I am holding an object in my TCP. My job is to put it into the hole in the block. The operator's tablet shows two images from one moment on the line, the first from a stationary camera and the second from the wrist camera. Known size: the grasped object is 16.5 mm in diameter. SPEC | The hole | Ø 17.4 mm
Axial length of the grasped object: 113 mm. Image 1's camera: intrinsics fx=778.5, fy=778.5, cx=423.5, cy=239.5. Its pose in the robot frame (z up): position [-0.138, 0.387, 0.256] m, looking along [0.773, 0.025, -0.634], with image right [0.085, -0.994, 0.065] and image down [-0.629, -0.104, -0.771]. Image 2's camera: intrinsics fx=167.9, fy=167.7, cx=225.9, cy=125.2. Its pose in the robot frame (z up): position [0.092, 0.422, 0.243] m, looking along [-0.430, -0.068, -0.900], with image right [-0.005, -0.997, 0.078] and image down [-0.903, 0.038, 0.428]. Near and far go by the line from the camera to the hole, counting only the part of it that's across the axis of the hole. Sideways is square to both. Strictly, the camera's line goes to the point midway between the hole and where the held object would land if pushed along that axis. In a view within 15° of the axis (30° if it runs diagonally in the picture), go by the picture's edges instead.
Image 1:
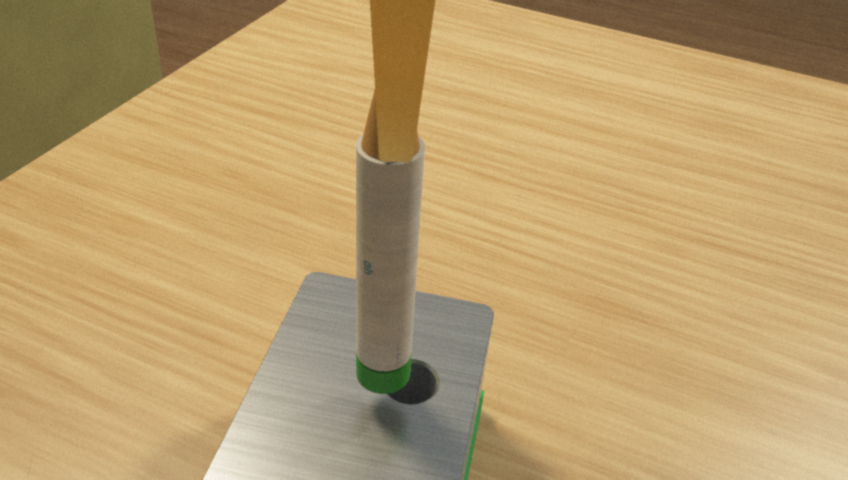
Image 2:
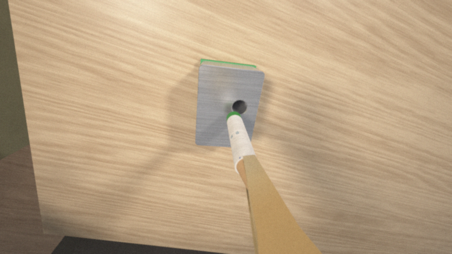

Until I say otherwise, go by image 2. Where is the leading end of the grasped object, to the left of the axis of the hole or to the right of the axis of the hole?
Left
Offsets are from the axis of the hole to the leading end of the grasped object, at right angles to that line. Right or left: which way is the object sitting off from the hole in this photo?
left
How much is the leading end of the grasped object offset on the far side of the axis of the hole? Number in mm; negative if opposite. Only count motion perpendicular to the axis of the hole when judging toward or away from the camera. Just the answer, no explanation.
4.8
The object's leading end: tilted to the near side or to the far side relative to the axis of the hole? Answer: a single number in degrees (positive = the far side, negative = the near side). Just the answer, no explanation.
0.0
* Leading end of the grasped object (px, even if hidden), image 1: [383, 374]
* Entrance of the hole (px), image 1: [410, 381]
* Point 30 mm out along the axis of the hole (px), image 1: [415, 315]
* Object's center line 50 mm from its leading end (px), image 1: [387, 250]
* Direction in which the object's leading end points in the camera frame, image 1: [-0.05, 0.77, 0.64]
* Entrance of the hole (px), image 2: [239, 107]
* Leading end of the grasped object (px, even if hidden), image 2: [233, 118]
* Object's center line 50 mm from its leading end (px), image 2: [239, 141]
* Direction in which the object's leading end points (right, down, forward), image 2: [-0.07, -0.43, 0.90]
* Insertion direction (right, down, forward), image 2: [-0.08, -0.43, 0.90]
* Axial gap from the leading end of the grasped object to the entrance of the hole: 11.0 mm
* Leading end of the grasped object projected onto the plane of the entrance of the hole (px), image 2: [232, 114]
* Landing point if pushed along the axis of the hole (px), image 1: [382, 398]
